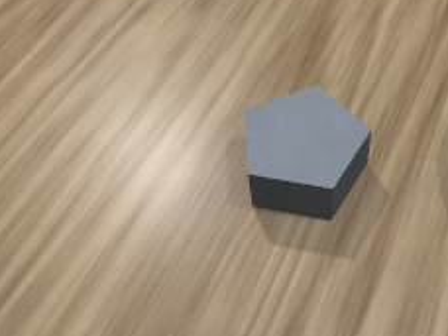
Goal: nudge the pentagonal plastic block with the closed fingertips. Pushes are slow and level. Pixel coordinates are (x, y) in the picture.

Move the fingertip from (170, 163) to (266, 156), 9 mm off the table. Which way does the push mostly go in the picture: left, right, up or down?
right

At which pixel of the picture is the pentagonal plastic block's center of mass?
(302, 152)

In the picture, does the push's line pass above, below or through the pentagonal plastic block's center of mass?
Through it

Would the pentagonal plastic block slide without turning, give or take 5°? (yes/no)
yes
